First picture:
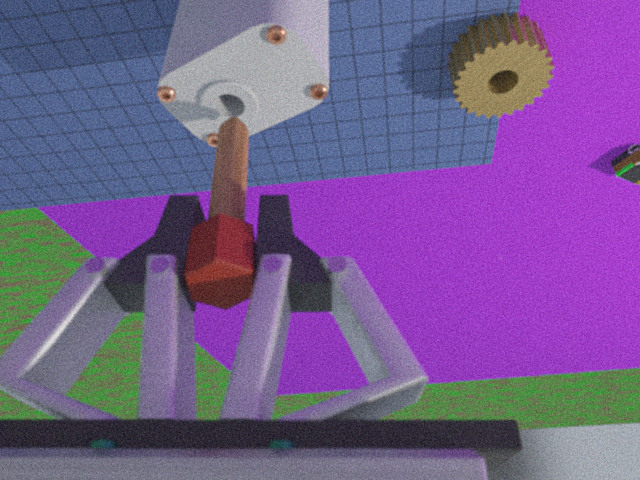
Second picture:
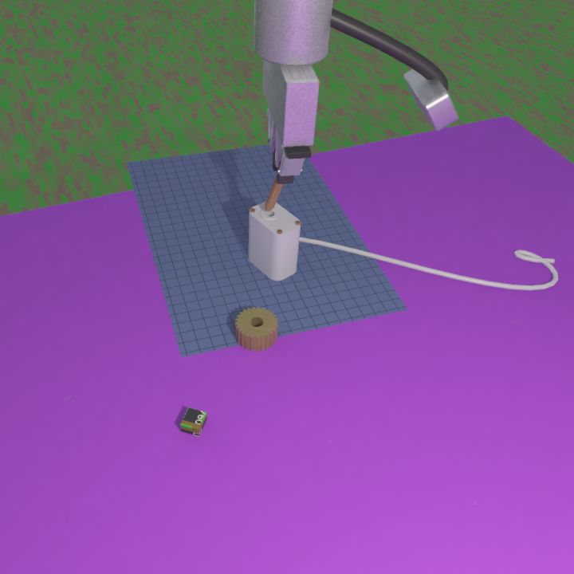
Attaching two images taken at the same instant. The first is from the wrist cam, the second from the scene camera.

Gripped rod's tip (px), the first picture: (234, 123)
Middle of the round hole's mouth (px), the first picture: (229, 106)
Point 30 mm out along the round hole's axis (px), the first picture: (220, 171)
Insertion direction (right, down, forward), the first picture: [0.00, -0.83, 0.55]
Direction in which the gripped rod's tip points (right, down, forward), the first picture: [-0.08, -0.66, 0.74]
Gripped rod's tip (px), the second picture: (267, 210)
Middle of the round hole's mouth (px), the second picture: (269, 213)
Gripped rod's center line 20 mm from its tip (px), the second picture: (273, 195)
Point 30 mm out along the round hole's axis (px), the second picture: (270, 190)
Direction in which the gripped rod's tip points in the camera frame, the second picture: [-0.32, 0.66, 0.68]
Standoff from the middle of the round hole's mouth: 6 mm
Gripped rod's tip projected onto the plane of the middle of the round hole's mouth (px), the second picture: (267, 214)
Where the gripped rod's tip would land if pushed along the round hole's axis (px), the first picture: (235, 111)
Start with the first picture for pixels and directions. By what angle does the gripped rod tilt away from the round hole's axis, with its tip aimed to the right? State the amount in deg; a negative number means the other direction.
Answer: -1
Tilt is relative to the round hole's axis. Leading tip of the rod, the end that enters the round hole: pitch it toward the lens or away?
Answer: Toward the lens
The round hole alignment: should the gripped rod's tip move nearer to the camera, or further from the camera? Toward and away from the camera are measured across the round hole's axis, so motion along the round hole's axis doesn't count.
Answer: Nearer
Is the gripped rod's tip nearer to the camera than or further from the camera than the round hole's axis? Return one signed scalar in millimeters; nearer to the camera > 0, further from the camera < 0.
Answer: -2
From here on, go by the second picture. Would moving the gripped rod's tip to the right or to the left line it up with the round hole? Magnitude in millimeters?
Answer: 2 mm right
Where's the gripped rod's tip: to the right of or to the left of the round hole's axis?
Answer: Left
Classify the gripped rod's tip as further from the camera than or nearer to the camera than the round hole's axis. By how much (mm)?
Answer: 2 mm nearer
